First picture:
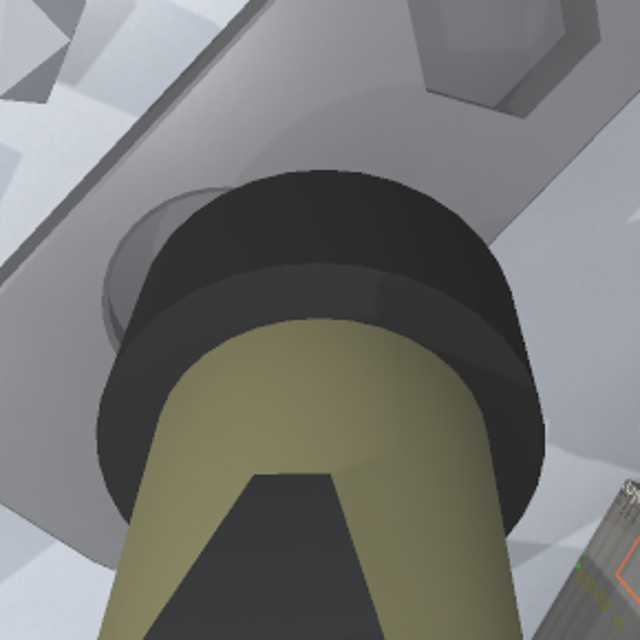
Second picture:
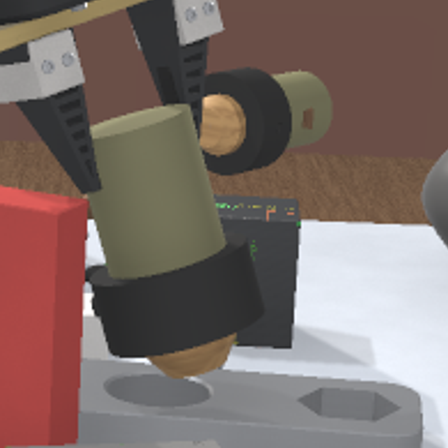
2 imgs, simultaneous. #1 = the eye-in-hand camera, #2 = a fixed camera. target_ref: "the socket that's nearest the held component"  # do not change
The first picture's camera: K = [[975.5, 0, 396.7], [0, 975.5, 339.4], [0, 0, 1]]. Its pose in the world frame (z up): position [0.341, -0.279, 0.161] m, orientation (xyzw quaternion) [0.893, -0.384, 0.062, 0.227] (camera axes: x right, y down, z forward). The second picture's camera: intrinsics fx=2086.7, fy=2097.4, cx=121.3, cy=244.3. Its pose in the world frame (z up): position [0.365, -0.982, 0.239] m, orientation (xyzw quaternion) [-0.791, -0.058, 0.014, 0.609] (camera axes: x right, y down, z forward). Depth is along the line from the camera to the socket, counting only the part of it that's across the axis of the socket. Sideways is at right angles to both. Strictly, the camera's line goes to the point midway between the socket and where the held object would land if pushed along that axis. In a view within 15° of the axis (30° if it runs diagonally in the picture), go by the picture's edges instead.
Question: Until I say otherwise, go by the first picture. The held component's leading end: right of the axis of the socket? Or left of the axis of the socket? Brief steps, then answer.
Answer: Tip at (330,297), socket at (224,302)
Gap along the axis ≈ 11.0 mm
Pushed straight in, it lands at (315,276)
Its miss has a component of 93.0 px right
Scale that way ≈ 6.32 px/mm
Offset = 93.0 / 6.32 = 14.7 mm
=> right
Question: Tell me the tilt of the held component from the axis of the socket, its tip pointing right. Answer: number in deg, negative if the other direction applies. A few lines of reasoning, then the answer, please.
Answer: Tip at (330,297)
30 mm back along its center line: (325,420)
If it were straight, that would be at (385,375)
The difference has a component of 74.2 px left
At about 8.1 px/mm, that's 74.2 / 8.1 = 9.2 mm
Its rear end leans asin(9.2 / 30) = 18° that way, so its tip points right
=> 18
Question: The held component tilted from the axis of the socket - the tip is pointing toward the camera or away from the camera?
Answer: toward
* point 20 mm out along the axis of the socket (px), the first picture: (242,348)
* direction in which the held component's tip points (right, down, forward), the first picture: [-0.03, -0.55, 0.84]
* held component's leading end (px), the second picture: (197,367)
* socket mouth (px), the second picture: (158,388)
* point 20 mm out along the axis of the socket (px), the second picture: (161,330)
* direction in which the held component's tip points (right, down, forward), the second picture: [0.26, 0.95, 0.19]
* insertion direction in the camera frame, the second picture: [-0.05, 0.96, 0.26]
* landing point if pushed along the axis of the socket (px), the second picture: (195,399)
